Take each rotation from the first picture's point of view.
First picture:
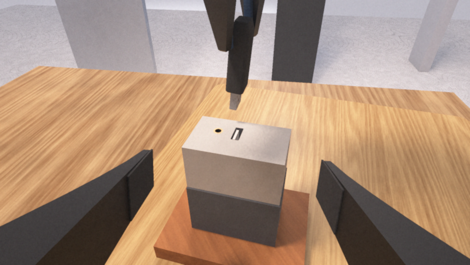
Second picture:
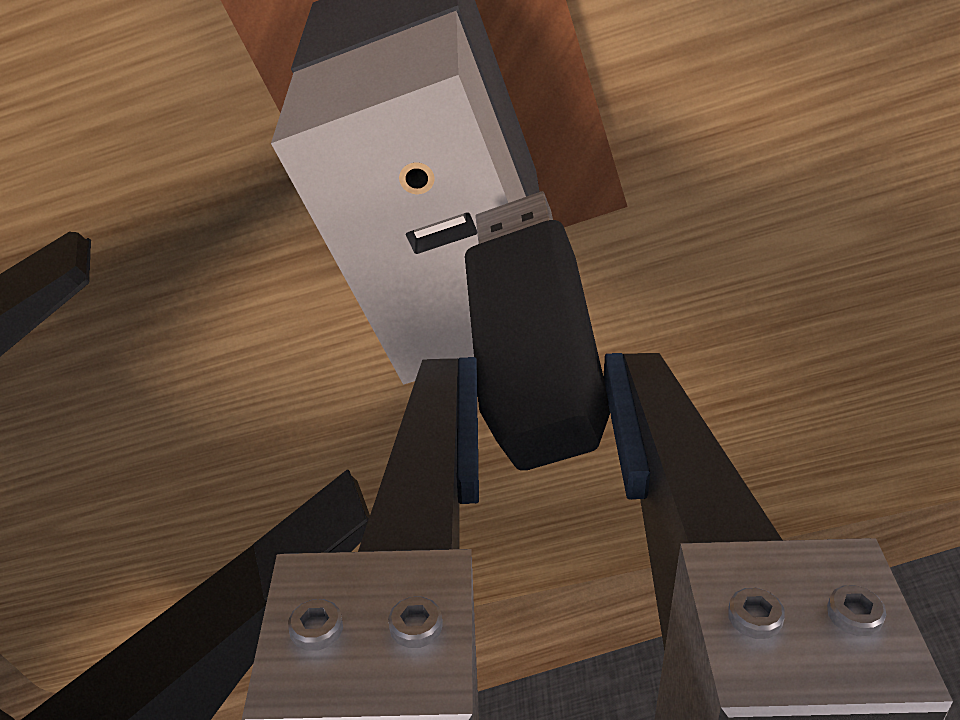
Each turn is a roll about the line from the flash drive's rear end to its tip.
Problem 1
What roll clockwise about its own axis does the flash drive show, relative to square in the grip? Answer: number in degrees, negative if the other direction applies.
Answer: -19
